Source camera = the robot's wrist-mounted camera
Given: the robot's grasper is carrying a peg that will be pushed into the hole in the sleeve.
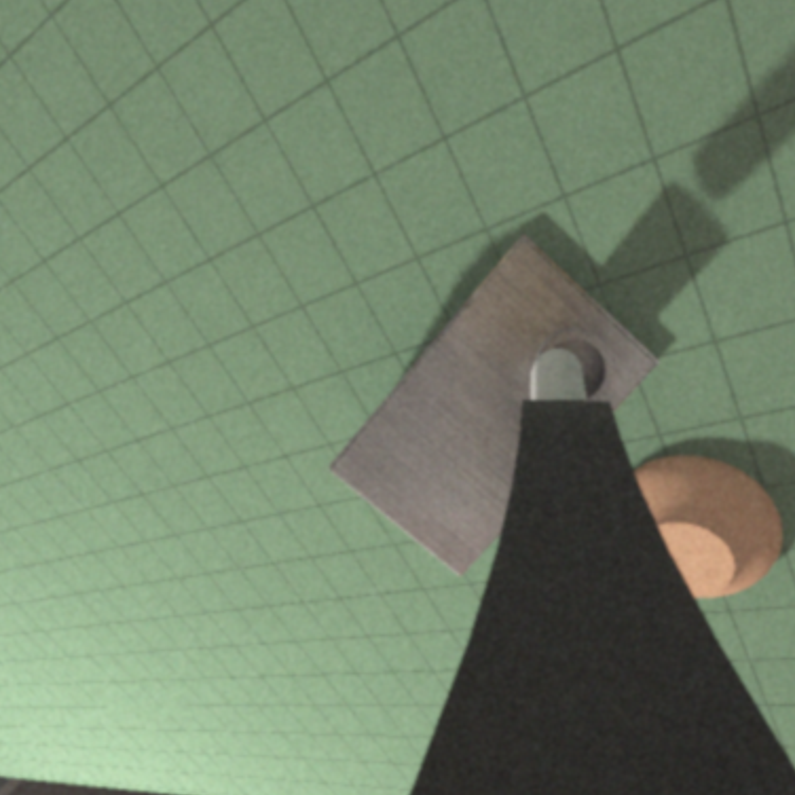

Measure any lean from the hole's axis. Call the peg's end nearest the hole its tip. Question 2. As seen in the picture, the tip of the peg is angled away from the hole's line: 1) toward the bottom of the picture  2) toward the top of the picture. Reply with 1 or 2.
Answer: 2
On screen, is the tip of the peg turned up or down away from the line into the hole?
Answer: up
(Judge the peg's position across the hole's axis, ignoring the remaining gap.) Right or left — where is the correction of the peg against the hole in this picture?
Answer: Right
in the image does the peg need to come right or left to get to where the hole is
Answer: right
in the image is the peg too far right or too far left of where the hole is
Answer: too far left
